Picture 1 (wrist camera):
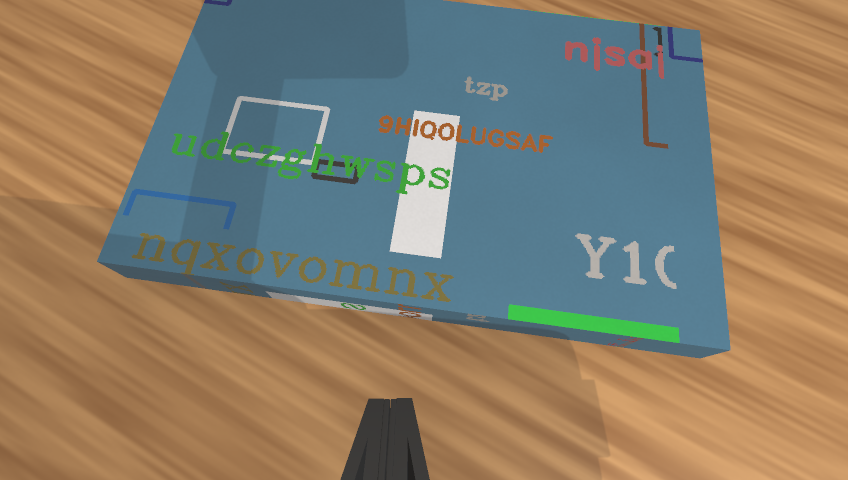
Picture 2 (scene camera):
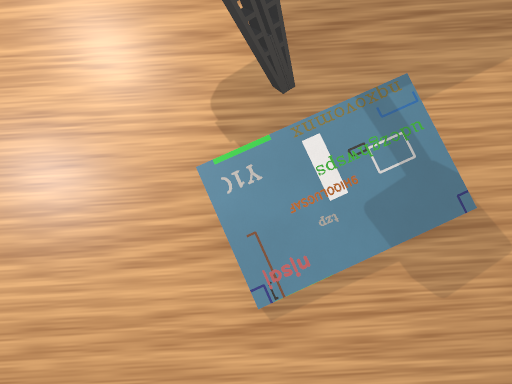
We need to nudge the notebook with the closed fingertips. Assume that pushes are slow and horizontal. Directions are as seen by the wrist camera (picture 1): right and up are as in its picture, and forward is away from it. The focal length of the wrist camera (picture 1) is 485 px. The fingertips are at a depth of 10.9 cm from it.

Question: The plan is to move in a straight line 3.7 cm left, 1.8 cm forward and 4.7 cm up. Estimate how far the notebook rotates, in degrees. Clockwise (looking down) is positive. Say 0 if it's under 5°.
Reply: 16

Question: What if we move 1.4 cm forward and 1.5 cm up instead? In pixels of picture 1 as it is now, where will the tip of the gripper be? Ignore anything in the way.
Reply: (394, 346)
